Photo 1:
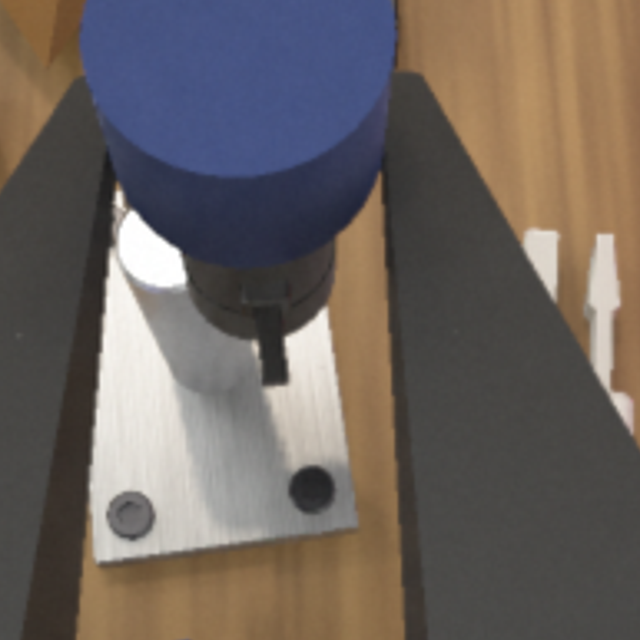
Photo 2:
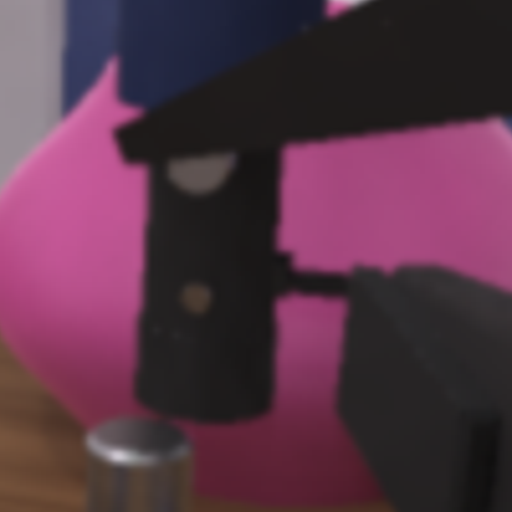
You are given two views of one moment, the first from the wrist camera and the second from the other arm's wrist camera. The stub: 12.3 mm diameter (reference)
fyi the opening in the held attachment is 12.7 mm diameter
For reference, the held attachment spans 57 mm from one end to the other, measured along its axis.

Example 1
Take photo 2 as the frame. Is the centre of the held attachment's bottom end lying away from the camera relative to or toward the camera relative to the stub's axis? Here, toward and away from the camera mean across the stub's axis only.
Away
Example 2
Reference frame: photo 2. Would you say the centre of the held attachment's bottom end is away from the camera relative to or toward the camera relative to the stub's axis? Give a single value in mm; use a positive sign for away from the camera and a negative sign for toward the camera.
8.8
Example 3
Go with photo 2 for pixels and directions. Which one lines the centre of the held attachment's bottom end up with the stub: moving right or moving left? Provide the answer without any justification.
Left
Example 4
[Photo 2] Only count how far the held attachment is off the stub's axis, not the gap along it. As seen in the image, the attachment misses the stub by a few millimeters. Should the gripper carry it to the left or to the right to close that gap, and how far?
To the left, 7.2 mm
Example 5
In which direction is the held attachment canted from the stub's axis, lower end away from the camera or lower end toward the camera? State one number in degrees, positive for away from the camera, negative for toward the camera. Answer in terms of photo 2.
-2
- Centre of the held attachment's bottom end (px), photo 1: (260, 269)
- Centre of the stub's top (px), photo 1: (166, 239)
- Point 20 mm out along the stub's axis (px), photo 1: (140, 171)
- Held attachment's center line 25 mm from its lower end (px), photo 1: (252, 186)
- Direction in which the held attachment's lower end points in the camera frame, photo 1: [0.01, 0.40, 0.91]
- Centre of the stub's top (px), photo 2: (140, 435)
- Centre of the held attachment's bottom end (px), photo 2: (203, 400)
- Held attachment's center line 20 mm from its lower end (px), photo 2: (211, 236)
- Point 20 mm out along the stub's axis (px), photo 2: (144, 267)
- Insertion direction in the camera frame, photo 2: [-0.01, 0.98, 0.21]
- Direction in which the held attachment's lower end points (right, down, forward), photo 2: [-0.03, 0.99, 0.17]
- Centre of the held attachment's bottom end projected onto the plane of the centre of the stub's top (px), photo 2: (203, 408)
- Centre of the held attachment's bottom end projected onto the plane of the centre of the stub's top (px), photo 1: (260, 272)
